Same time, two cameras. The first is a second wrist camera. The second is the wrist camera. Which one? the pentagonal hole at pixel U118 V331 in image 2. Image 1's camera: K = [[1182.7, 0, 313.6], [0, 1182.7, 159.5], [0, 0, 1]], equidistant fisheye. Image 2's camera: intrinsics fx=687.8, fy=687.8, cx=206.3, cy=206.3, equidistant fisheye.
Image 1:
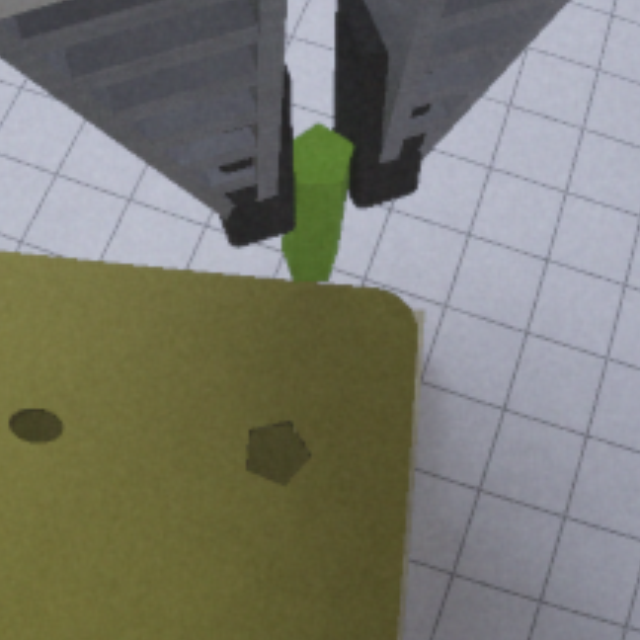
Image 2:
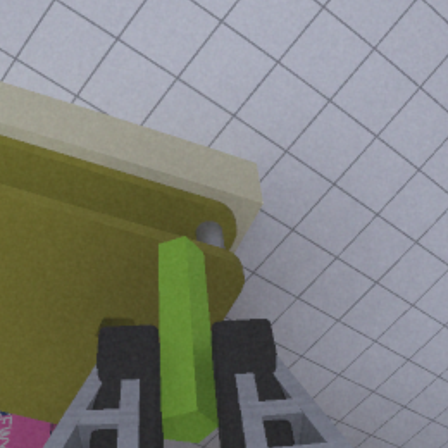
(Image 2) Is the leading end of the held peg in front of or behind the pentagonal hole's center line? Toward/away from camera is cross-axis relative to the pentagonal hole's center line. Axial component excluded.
in front
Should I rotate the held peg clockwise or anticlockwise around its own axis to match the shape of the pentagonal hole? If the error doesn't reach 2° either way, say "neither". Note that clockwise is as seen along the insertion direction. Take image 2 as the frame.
clockwise
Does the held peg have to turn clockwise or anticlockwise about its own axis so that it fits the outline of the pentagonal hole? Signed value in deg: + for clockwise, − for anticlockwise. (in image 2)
+24
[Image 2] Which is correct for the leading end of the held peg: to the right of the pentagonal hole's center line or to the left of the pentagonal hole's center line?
right
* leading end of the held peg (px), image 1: [310, 259]
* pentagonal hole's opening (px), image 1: [276, 452]
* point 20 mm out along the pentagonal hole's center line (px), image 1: [276, 421]
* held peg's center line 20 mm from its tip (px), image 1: [315, 201]
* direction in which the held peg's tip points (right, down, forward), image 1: [-0.03, 0.41, 0.91]
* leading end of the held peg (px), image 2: [178, 254]
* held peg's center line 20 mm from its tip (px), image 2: [183, 350]
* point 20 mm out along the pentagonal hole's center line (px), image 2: [115, 420]
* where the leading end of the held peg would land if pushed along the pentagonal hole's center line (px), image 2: [178, 236]
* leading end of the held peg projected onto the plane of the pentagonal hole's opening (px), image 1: [309, 269]
